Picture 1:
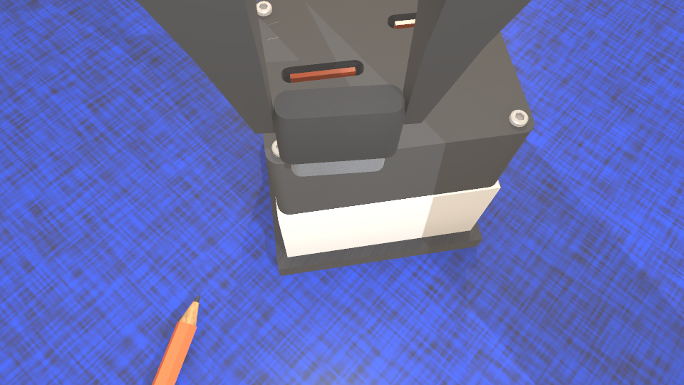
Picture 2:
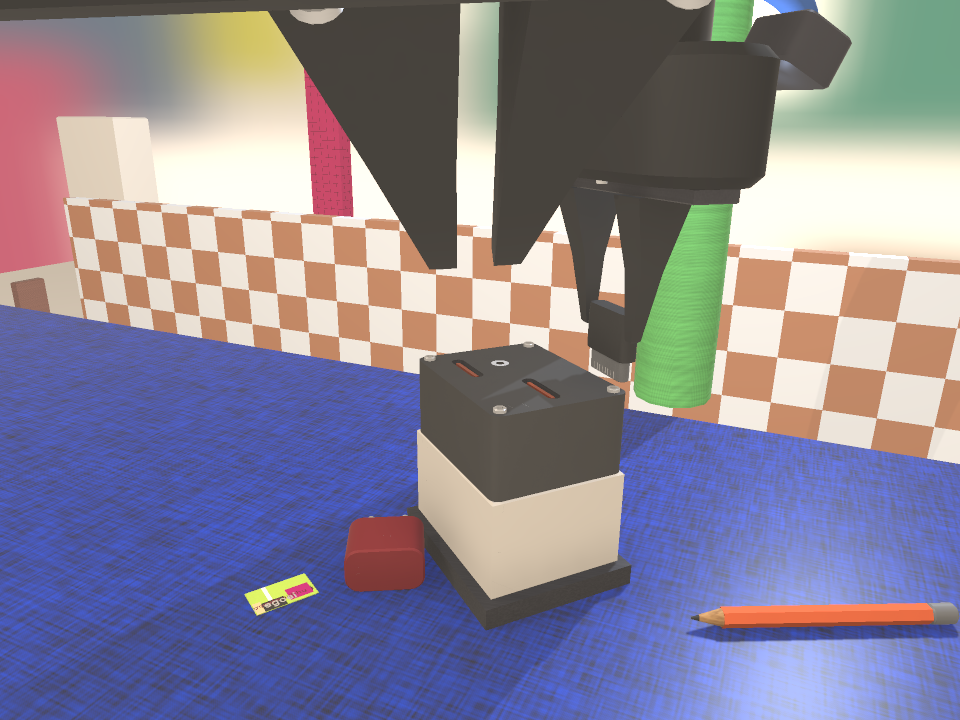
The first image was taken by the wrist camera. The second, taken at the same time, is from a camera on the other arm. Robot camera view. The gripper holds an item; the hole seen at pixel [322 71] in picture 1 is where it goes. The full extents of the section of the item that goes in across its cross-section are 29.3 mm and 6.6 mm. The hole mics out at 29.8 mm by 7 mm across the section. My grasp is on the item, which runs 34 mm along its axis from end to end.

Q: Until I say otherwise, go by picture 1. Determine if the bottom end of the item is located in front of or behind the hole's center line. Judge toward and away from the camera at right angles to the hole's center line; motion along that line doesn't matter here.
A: in front

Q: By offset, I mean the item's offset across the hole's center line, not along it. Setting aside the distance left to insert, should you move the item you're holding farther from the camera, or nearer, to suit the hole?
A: Farther

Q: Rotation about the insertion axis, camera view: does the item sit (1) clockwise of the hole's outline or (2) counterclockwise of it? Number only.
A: 1
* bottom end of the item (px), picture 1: [337, 165]
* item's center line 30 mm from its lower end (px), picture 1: [339, 110]
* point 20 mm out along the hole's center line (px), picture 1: [322, 30]
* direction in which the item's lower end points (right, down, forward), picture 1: [-0.03, 0.42, 0.91]
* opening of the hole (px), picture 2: [540, 388]
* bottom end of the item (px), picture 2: [609, 373]
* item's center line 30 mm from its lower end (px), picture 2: [613, 315]
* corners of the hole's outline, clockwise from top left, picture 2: [519, 379], [531, 377], [563, 397], [550, 399]
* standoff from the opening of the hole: 2.2 mm
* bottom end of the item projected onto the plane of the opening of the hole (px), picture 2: [608, 377]
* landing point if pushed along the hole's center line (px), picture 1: [337, 168]

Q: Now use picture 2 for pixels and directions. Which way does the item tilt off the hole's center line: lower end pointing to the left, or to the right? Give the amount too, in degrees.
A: 0.0°
